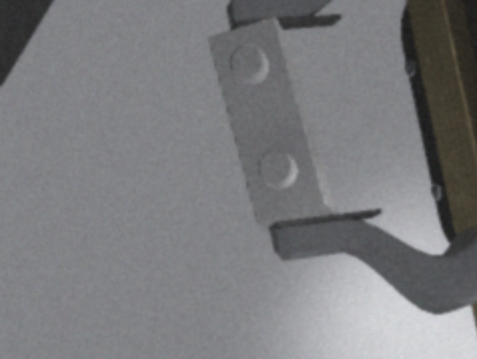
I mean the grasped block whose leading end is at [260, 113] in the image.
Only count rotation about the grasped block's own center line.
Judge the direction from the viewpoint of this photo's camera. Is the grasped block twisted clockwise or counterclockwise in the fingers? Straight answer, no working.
counterclockwise
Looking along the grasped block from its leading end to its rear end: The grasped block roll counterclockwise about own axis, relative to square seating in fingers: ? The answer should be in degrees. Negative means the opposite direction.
4
